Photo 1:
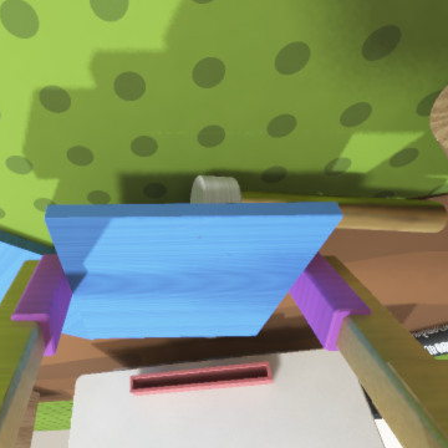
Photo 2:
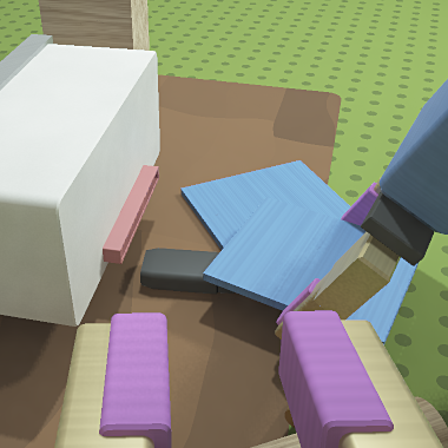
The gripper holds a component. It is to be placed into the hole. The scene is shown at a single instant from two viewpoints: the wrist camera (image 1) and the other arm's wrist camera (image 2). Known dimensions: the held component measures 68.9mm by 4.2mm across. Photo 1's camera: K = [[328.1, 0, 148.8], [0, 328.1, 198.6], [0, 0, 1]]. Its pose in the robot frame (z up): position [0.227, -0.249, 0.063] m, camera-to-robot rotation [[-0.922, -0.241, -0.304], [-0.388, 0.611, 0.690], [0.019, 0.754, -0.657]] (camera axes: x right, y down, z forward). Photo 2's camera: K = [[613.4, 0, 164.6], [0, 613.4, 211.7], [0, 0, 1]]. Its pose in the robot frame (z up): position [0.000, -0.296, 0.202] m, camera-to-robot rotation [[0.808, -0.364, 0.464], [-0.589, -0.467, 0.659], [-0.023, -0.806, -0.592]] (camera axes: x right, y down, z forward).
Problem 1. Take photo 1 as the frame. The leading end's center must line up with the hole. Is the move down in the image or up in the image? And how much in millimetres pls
7.3 mm down
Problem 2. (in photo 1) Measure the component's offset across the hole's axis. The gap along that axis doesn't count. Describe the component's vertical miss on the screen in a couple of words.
Too far up
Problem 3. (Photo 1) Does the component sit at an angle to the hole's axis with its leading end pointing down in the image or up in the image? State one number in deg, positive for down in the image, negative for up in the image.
0
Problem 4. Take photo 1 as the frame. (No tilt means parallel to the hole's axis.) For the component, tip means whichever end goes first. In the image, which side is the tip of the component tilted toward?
Left
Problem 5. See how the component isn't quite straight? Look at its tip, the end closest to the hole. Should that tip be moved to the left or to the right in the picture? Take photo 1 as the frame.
Right
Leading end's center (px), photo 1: (172, 332)
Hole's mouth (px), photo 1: (196, 377)
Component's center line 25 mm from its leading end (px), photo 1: (177, 307)
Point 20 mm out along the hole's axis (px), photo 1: (188, 367)
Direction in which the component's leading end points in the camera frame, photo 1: [-0.01, 0.66, 0.75]
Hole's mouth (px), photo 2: (141, 211)
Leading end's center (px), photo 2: (236, 235)
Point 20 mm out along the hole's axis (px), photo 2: (180, 215)
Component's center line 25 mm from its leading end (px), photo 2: (284, 251)
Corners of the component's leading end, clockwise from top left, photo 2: (265, 196), (265, 203), (202, 279), (202, 272)
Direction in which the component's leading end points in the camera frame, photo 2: [-0.85, -0.29, 0.43]
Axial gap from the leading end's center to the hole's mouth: 48.0 mm
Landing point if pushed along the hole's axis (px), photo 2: (141, 223)
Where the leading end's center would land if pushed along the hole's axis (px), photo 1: (196, 362)
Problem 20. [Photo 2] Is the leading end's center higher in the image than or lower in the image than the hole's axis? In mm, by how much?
6.0 mm lower
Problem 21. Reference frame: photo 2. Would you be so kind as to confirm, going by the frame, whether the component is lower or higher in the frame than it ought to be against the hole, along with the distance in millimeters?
Lower, 6.0 mm
